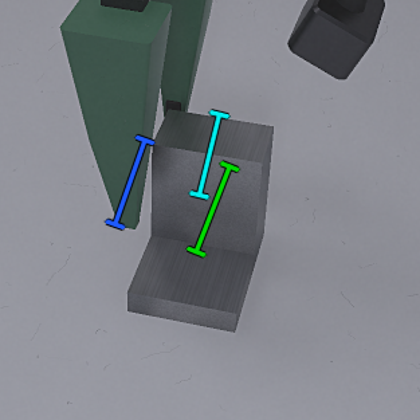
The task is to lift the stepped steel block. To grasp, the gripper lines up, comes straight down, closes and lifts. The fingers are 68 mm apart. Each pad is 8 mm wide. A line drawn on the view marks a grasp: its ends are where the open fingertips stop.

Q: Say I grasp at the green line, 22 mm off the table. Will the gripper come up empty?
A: No.
